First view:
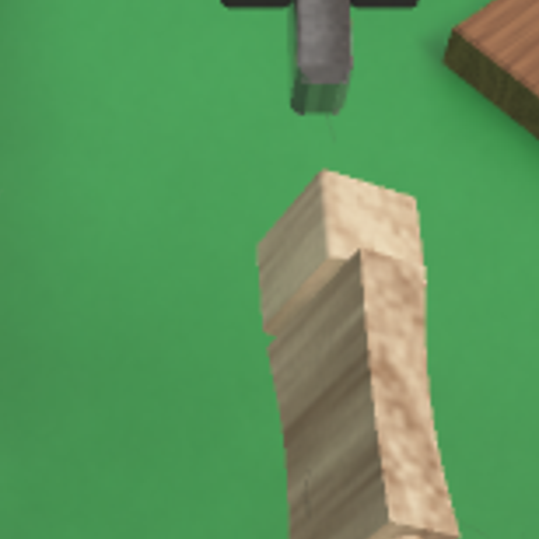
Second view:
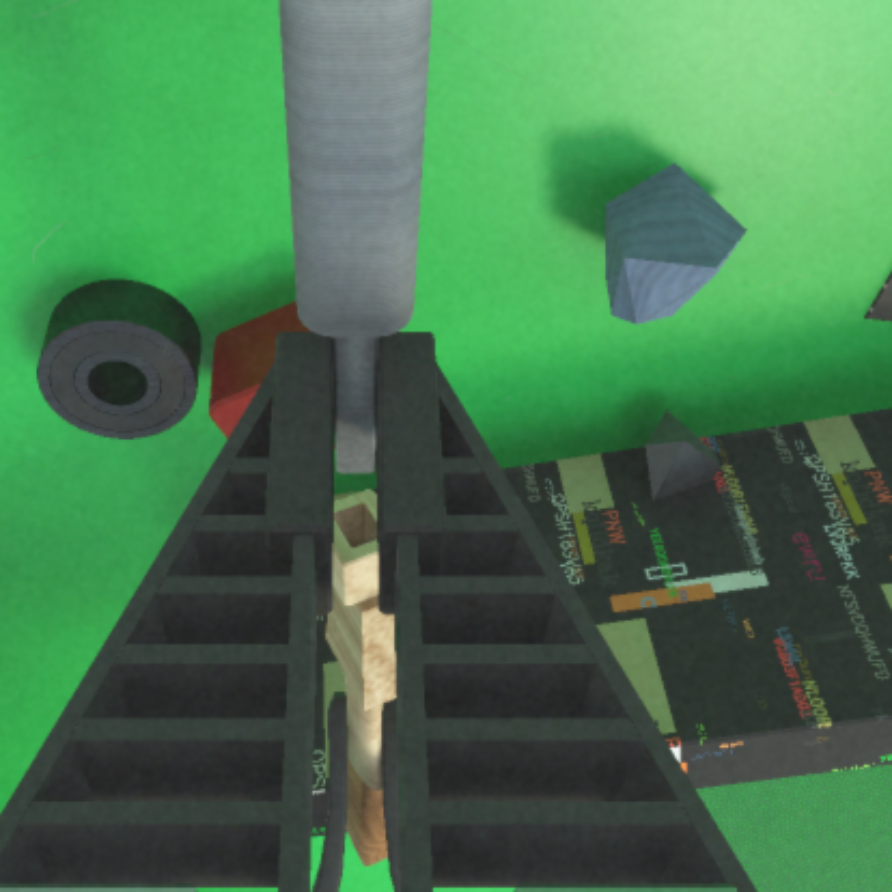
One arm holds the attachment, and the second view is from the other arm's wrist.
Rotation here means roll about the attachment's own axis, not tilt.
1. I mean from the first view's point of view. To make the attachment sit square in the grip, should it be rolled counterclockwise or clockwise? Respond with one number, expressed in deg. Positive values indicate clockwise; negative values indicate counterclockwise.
-25
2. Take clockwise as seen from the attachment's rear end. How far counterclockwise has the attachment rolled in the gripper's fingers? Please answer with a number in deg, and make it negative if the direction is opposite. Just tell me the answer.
-25
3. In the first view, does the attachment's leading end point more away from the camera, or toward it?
Away
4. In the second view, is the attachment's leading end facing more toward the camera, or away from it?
Toward
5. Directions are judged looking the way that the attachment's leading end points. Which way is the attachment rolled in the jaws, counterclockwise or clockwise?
Clockwise
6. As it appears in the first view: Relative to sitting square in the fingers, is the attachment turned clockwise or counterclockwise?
Clockwise
